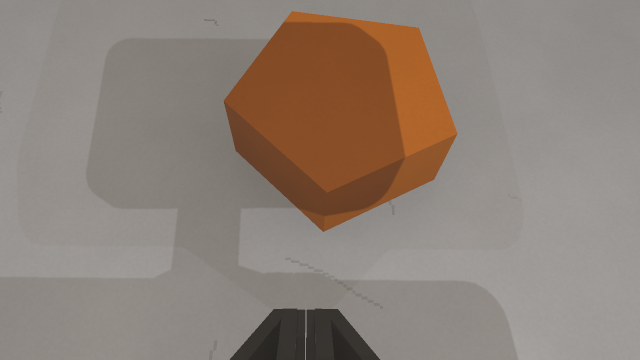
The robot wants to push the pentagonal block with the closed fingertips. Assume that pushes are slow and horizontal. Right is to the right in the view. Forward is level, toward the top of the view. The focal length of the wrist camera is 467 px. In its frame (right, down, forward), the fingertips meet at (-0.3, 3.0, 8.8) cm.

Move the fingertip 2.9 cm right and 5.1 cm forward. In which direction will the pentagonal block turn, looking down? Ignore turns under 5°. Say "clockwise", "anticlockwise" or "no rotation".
anticlockwise

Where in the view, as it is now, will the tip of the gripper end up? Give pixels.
(427, 122)

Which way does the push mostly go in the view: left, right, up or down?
up

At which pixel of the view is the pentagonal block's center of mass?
(340, 114)
